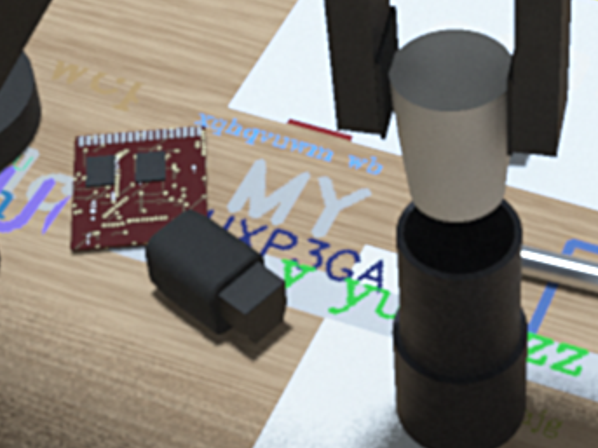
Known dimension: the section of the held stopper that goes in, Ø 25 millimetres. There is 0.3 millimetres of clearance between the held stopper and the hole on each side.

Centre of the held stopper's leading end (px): (457, 186)
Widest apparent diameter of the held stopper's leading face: 97 px
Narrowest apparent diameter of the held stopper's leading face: 68 px
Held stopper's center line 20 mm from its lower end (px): (454, 120)
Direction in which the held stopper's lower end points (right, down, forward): [0.05, 0.74, 0.67]
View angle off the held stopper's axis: 45°
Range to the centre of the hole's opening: 43.0 cm
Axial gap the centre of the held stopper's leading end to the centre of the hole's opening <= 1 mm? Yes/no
No
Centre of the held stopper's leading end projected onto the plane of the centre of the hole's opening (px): (458, 234)
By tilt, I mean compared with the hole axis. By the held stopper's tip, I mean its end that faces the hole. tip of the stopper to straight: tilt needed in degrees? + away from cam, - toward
+3°
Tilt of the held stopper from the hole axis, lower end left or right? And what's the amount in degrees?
1° right
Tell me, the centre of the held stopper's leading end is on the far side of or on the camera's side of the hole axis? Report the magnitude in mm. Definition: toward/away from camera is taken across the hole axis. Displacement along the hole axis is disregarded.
1.0 mm to the camera's side
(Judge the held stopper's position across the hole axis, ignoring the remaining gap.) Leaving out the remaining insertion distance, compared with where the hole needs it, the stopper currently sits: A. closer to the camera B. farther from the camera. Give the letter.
A
